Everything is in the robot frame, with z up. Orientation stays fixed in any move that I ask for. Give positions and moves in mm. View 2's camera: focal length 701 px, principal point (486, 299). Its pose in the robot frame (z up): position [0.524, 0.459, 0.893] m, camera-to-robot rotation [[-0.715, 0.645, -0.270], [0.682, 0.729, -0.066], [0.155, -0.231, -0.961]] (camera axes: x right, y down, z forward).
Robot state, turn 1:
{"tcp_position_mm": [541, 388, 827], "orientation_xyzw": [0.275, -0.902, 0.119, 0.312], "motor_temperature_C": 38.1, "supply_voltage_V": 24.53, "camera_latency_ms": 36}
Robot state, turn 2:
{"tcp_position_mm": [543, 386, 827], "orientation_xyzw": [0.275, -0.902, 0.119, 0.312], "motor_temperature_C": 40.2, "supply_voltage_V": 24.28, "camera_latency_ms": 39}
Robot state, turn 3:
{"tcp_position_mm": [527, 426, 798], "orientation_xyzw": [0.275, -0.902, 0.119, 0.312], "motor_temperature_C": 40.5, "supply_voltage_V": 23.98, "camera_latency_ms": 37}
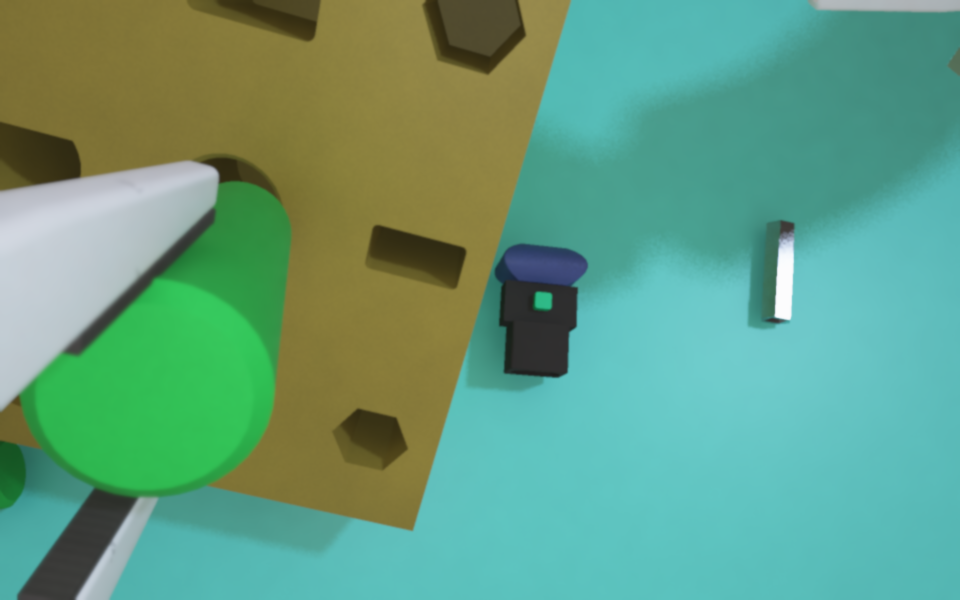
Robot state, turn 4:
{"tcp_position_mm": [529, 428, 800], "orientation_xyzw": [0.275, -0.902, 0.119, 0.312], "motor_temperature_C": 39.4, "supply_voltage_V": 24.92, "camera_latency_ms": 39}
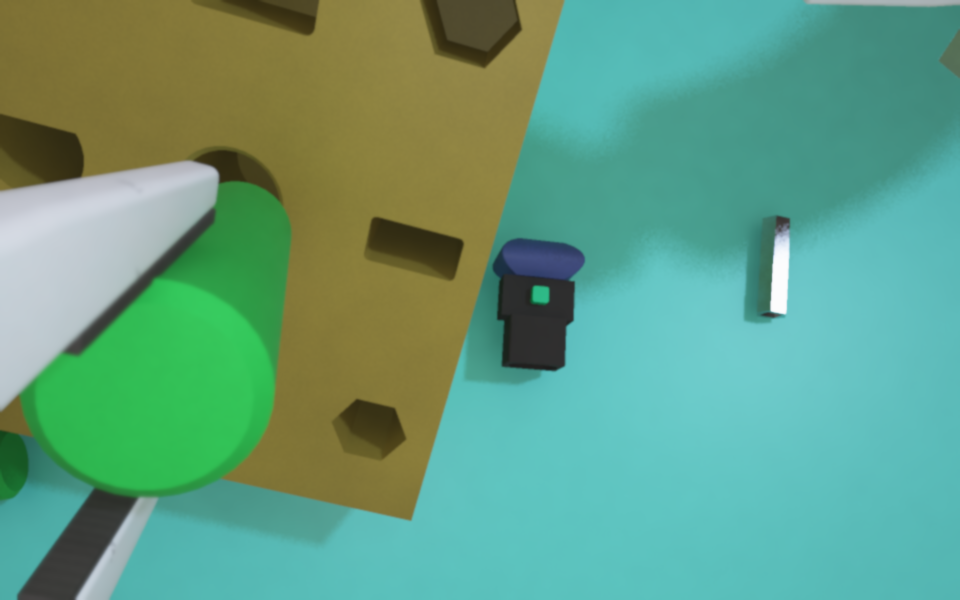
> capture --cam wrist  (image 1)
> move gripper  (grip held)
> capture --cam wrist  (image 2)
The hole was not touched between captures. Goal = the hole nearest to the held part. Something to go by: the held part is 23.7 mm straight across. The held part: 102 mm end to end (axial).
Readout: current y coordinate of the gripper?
428
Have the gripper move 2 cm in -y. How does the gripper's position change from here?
[0, -20, 0]
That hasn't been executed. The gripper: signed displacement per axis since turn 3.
[2, 2, 2]
